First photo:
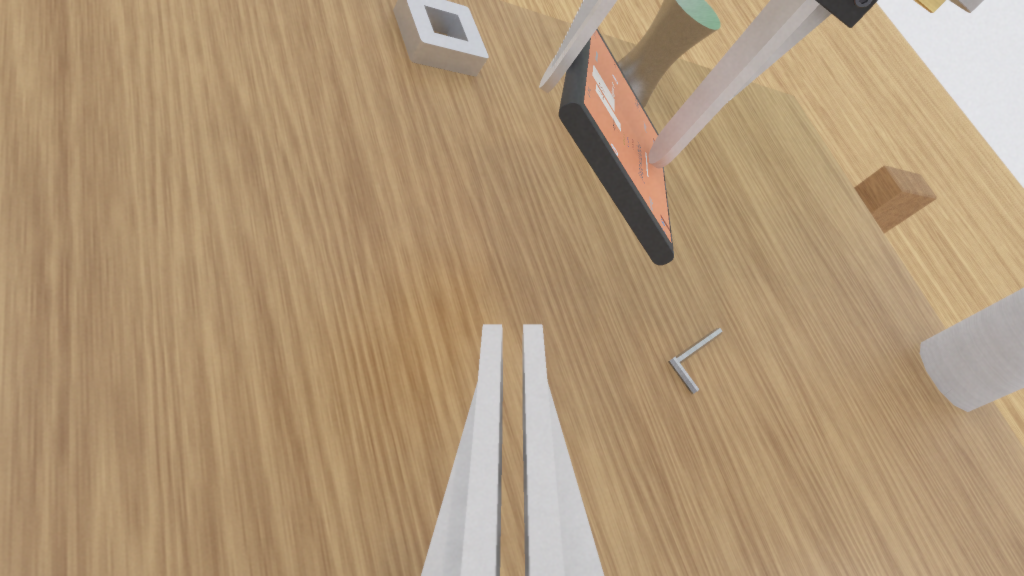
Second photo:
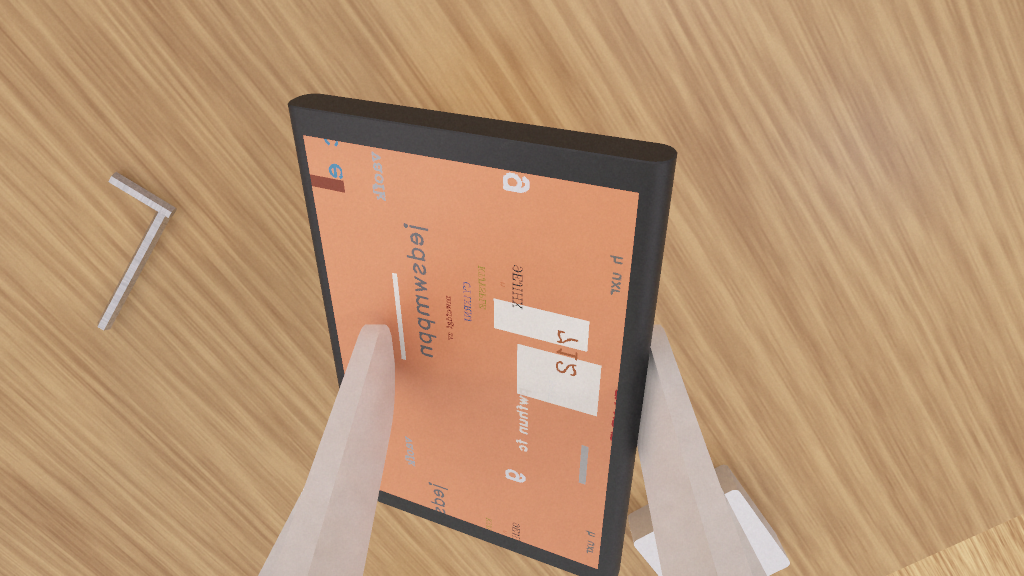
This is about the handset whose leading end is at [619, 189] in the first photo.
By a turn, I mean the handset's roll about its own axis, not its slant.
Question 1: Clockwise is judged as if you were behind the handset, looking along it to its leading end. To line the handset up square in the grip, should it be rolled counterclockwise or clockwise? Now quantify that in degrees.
clockwise, 23°
